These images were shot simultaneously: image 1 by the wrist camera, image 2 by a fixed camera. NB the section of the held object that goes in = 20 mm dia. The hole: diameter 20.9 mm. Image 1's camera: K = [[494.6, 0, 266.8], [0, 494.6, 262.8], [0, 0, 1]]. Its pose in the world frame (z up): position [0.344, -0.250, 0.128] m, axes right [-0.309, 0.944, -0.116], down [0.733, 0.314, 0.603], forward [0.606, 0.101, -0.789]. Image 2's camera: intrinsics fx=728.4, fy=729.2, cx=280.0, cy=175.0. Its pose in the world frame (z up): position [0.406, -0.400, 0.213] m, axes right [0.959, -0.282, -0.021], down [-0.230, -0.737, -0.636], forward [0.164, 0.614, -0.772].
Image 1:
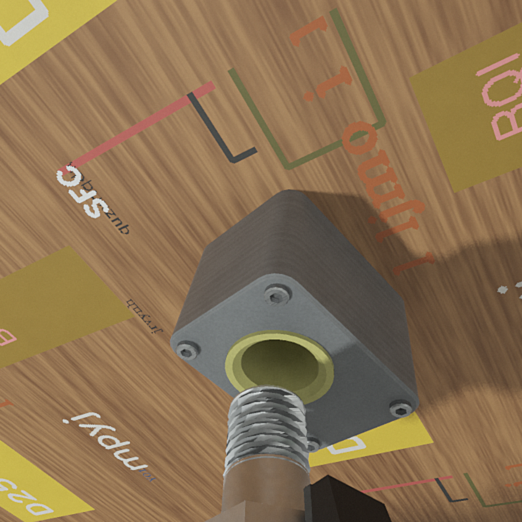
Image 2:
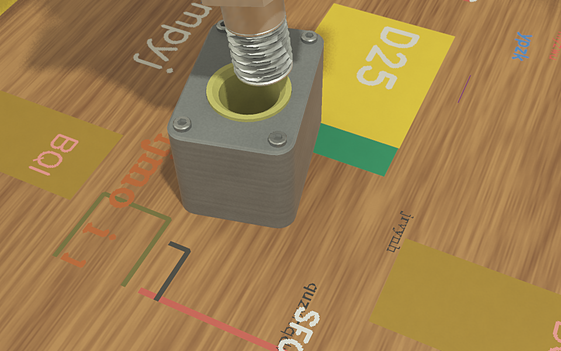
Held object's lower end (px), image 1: [267, 408]
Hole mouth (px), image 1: [278, 372]
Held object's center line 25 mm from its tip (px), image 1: [267, 502]
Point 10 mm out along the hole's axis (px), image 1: [274, 403]
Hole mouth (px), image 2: [248, 88]
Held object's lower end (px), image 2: [264, 68]
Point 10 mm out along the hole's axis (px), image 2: [247, 66]
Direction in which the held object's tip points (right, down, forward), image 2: [0.13, 0.68, 0.72]
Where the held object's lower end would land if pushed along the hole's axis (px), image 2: [265, 85]
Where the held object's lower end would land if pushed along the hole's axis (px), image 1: [270, 384]
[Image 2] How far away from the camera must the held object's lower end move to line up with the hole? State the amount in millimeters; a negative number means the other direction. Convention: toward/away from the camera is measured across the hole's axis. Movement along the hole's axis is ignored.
-0.7
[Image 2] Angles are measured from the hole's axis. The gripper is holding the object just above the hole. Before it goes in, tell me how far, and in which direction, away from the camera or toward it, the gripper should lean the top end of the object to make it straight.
4 degrees, toward the camera
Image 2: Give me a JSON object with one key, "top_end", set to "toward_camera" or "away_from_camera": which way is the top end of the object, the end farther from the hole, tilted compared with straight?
{"top_end": "away_from_camera"}
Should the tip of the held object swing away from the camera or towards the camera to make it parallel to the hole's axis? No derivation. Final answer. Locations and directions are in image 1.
Towards
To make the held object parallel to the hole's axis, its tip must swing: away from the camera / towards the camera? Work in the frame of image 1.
Towards
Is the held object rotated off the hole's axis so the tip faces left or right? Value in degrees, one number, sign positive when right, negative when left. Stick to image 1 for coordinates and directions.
-6
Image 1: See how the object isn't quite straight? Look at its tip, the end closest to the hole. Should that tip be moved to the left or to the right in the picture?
Right
